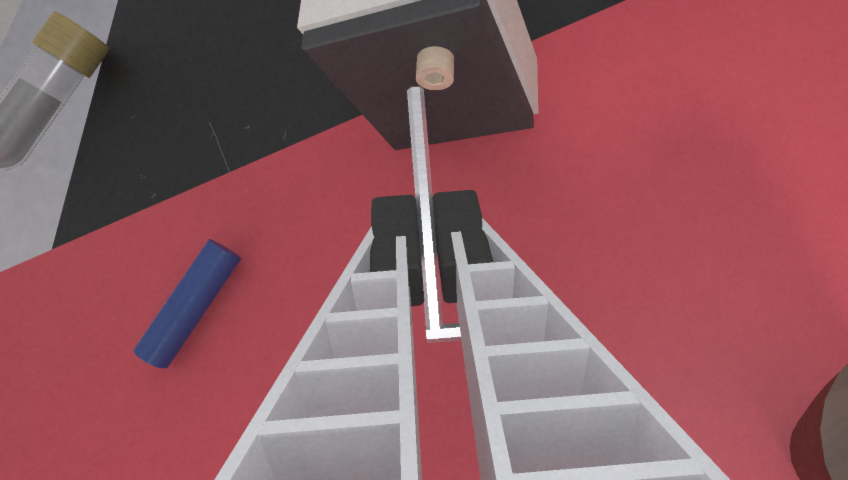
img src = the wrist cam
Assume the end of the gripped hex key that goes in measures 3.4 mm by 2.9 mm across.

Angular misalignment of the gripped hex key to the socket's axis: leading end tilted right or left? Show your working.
Leading end at [415, 88]
50 mm back along its center line: [435, 337]
If it were straight, that would be at [400, 334]
The difference has a component of 36.3 px right
At about 5.46 px/mm, that's 36.3 / 5.46 = 6.6 mm
Its rear end leans asin(6.6 / 50) = 8° that way, so its leading end points left
Answer: left
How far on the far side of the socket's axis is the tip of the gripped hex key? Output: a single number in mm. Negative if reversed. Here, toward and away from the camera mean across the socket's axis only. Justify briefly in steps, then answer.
Leading end at [415, 88], socket at [434, 79]
Gap along the axis ≈ 3.7 mm
Pushed straight in, it lands at [416, 73]
Its miss has a component of 4.7 px closer to the camera
Scale that way ≈ 2.95 px/mm
Offset = 4.7 / 2.95 = 1.6 mm
Answer: -1.6
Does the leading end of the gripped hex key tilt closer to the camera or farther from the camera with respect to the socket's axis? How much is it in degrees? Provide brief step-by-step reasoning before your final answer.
If it were straight, the gripped hex key would be seen about 55° from end-on
It's seen about 69° from end-on
Its rear end leans 69 - 55 = 14° farther from the camera, so its leading end points closer to the camera
Answer: closer, 14°
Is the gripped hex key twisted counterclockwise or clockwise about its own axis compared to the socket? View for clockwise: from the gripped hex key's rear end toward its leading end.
clockwise
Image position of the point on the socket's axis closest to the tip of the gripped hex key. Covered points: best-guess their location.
[433, 94]
